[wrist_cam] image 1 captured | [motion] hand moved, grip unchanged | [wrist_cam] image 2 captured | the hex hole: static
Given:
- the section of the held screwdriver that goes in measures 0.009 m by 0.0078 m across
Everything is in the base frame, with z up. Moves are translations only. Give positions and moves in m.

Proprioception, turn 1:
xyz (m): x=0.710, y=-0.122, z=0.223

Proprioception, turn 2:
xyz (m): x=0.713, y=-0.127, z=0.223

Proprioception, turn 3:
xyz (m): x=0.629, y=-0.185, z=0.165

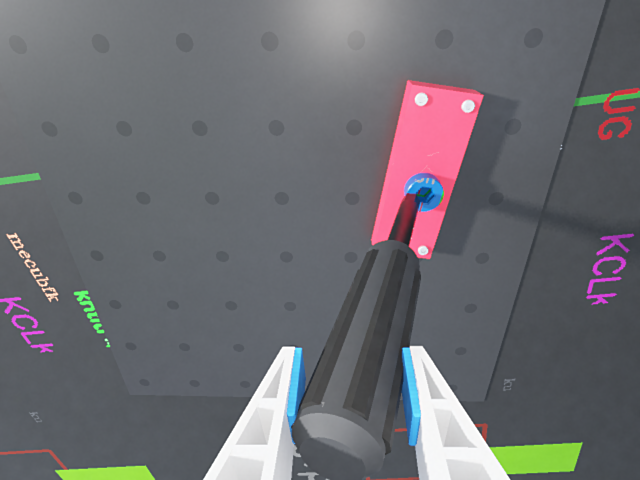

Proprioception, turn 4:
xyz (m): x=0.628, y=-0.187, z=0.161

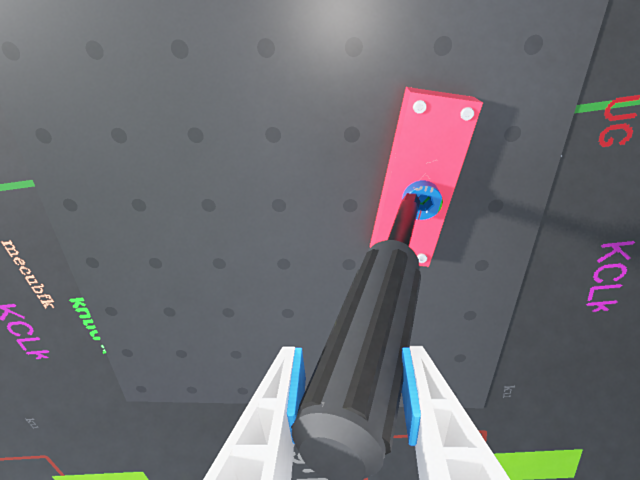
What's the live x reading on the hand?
0.628
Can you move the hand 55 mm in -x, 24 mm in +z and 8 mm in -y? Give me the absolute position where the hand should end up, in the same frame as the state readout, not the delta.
x=0.573, y=-0.195, z=0.185
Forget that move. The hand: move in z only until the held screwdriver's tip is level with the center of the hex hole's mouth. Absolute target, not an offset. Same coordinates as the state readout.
x=0.628, y=-0.187, z=0.160
